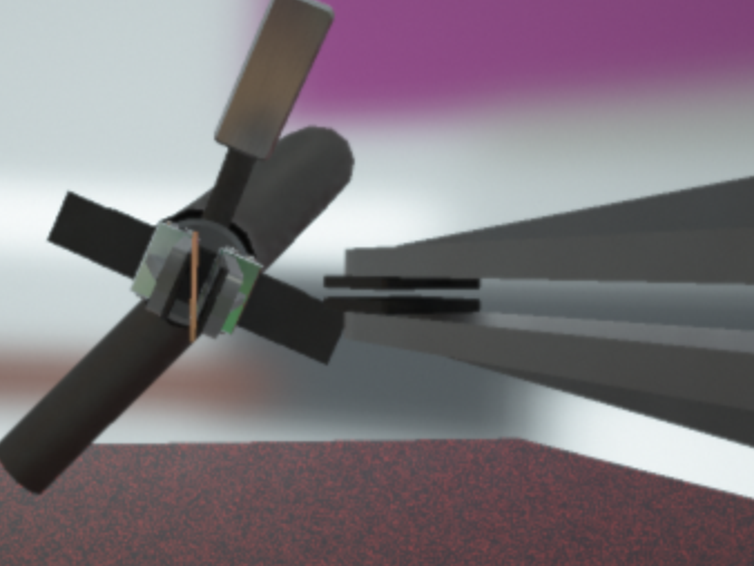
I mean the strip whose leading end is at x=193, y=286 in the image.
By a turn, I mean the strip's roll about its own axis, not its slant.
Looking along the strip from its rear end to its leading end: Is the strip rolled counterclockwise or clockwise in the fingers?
Clockwise
